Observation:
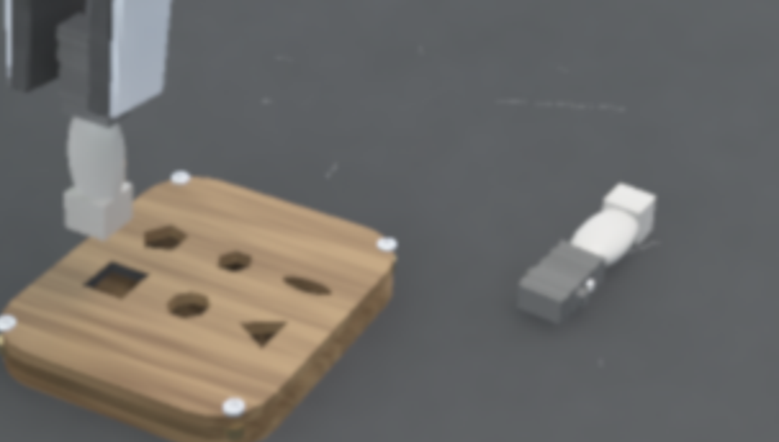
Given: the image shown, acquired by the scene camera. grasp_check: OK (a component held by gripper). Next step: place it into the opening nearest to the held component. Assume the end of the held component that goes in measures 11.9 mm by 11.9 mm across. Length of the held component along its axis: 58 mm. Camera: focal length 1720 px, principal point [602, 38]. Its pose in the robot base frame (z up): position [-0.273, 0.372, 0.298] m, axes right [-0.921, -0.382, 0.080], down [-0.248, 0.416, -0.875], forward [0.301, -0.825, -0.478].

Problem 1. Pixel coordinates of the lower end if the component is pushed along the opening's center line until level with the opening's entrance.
[104, 286]

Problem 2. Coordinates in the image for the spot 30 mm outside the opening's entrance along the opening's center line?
[109, 186]

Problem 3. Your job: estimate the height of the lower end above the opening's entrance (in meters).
0.0203 m

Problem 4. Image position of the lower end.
[99, 223]

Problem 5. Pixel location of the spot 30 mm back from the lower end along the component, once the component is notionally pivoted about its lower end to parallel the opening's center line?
[92, 125]

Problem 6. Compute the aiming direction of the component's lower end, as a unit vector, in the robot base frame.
[0.02, 0.01, -1.00]

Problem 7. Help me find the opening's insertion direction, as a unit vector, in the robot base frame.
[0.00, 0.00, -1.00]

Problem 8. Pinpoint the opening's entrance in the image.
[116, 279]

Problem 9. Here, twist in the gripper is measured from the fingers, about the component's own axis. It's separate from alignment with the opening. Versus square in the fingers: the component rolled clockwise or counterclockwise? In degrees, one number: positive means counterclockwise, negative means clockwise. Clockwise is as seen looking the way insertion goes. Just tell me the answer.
0.0

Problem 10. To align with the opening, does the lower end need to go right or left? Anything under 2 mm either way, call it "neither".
Right

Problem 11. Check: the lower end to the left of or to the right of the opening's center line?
Left

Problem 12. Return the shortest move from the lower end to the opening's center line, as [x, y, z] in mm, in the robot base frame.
[-1.0, -3.8, 0.0]

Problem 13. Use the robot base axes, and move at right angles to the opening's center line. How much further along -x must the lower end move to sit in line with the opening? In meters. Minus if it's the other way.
0.0010

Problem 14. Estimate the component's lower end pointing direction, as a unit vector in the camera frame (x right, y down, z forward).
[-0.11, 0.87, 0.47]

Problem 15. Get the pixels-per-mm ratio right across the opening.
3.9

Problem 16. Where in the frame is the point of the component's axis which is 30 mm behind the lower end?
[95, 125]

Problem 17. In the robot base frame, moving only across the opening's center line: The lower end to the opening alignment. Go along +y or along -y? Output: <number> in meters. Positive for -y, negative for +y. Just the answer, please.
0.0038

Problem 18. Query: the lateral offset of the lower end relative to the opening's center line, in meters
0.0040 m
